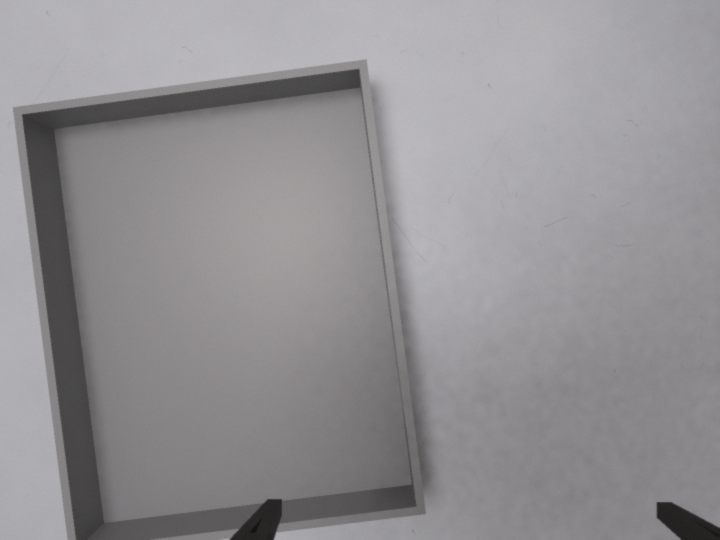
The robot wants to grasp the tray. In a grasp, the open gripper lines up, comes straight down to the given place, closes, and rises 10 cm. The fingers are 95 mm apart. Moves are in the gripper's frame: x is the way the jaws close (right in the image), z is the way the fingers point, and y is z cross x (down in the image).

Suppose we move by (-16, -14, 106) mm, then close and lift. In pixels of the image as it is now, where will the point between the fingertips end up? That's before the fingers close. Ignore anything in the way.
(387, 370)

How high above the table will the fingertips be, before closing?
31 mm

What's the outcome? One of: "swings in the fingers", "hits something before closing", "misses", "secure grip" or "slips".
misses
